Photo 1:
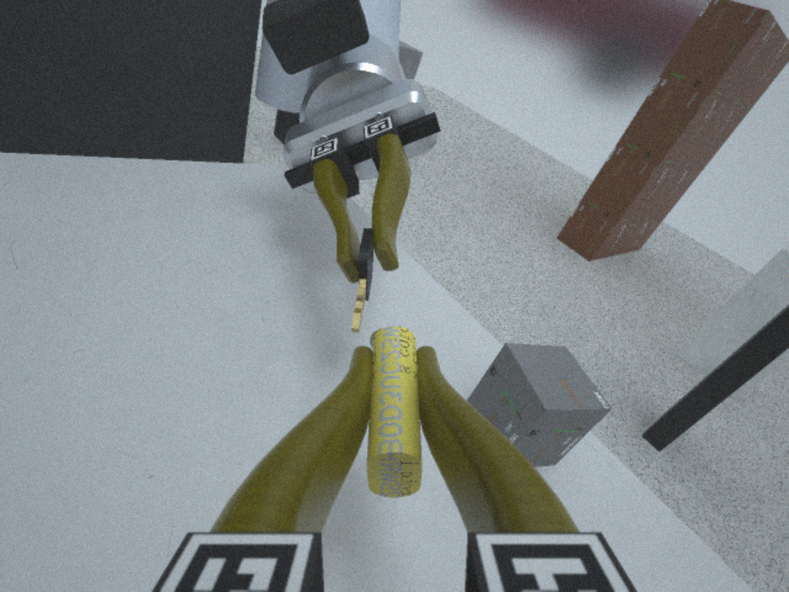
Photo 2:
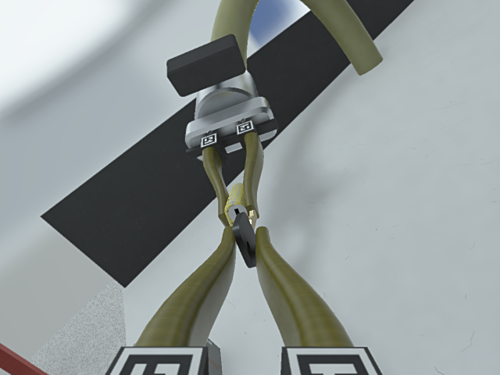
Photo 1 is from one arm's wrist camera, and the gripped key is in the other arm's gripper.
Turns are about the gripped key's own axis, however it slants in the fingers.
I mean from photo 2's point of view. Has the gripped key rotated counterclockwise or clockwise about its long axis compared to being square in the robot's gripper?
counterclockwise
